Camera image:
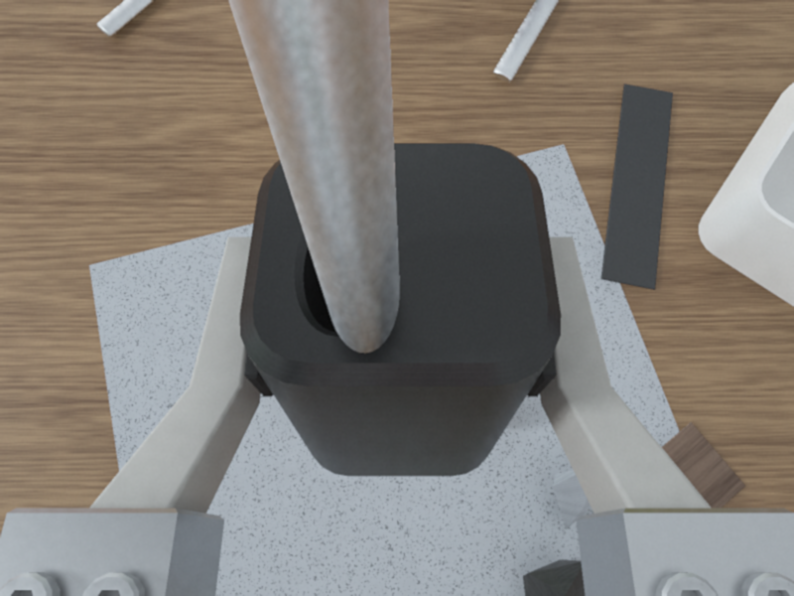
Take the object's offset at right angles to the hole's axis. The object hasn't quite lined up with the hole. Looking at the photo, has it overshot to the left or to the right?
It has overshot to the right.

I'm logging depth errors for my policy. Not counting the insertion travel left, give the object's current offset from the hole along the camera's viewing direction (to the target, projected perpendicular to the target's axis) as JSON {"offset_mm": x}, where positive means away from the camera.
{"offset_mm": -4.4}

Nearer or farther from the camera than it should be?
nearer

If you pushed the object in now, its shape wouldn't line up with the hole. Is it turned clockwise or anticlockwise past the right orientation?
It's turned anticlockwise past it.

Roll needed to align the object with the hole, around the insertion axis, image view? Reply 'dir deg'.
cw 4

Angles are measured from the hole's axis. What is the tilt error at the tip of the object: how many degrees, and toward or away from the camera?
2° away from the camera
